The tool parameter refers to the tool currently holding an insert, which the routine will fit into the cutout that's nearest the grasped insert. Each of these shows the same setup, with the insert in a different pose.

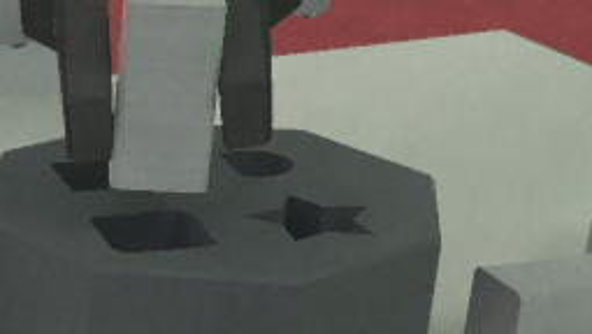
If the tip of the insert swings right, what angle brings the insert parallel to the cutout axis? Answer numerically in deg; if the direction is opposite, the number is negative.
1.1

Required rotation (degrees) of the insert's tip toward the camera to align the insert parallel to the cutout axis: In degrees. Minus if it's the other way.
-5.6

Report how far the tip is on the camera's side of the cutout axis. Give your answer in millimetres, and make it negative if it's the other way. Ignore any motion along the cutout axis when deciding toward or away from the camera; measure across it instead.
-0.1

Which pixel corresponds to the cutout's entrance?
[153, 230]

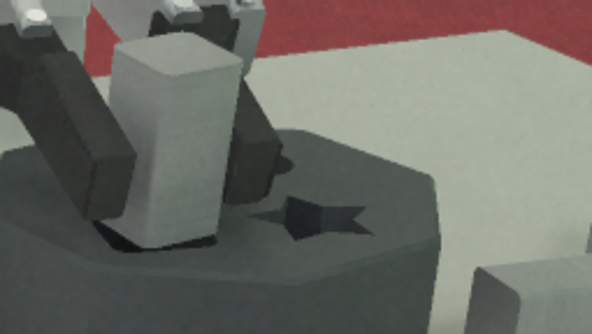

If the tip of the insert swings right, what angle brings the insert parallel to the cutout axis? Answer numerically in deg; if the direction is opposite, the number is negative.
2.9

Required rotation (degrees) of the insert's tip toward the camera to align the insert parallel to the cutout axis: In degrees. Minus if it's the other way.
3.9

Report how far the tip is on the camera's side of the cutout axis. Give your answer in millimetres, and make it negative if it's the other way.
-0.1

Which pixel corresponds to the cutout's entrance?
[153, 230]
